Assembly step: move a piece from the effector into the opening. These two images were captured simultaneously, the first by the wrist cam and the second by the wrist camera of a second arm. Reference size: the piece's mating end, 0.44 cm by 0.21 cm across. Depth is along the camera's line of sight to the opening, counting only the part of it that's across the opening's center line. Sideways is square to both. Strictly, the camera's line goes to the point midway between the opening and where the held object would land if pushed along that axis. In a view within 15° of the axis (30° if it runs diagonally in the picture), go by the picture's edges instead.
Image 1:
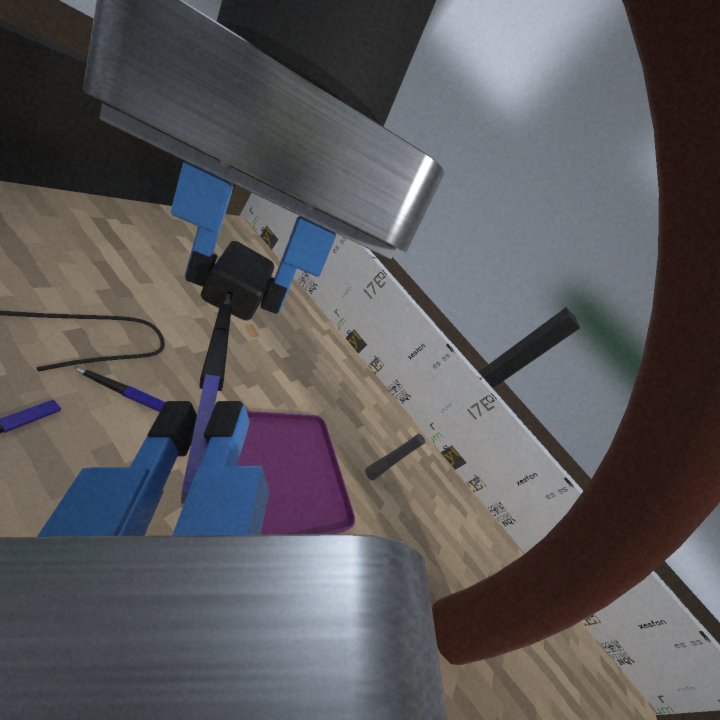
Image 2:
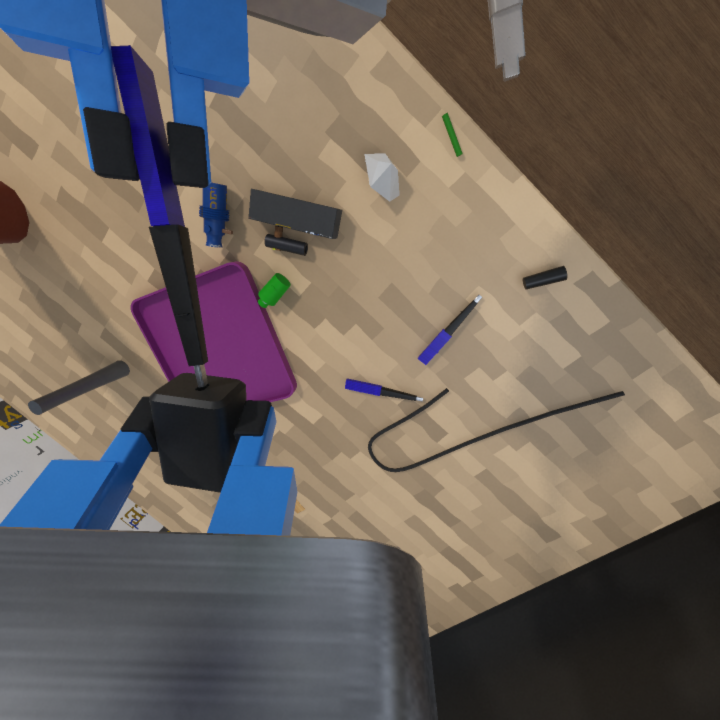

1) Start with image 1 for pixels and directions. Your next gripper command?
Swing the piece's rear end 11.1 degrees to the left and 6.8 degrees toward the viewer, pivoting on its tip. Twist it 12.7 degrees clockwise, as seen from its rear end. Then push it straight in.
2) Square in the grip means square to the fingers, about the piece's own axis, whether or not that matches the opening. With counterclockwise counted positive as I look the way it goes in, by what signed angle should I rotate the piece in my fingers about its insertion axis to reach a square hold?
21.6°
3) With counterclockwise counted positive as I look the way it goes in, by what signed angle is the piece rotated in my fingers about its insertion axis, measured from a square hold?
-21.6°
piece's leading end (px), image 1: (227, 296)
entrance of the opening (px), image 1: (228, 296)
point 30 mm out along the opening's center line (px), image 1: (207, 335)
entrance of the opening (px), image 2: (202, 386)
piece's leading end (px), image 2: (203, 385)
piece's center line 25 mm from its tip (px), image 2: (186, 306)
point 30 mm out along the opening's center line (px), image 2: (192, 293)
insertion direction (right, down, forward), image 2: [-0.08, 0.92, 0.38]
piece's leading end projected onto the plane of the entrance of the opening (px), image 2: (203, 386)
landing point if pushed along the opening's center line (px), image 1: (228, 296)
